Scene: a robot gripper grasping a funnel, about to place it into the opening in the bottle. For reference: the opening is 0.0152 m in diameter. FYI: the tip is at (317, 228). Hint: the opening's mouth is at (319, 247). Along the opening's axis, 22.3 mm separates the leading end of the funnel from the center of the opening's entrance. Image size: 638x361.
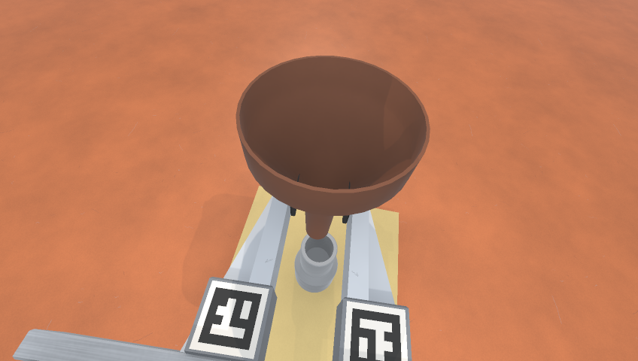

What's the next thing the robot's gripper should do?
Shift the funnel 2.5 mm right and 1.4 mm towards the camera. Then push it straight in.
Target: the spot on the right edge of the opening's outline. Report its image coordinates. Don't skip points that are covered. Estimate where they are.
(333, 250)
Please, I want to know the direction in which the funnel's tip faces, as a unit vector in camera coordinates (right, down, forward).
[-0.06, 0.57, 0.82]
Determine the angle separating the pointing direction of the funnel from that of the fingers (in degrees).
90.0 deg
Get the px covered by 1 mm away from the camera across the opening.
1.9
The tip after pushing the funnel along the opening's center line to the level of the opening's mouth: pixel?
(315, 244)
